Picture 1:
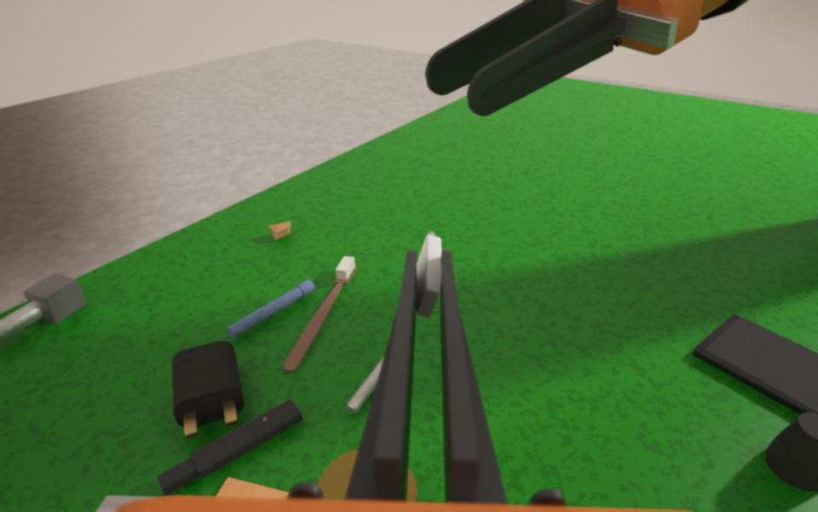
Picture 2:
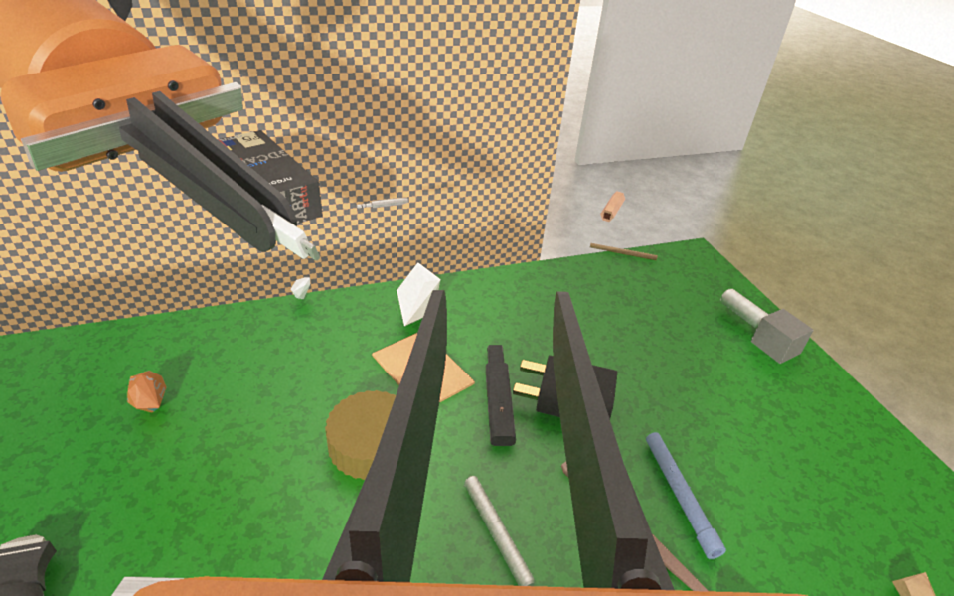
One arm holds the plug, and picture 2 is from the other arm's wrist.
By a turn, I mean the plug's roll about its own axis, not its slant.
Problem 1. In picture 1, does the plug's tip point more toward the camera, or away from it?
Away
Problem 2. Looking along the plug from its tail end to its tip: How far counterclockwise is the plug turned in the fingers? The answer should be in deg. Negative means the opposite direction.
-16.4
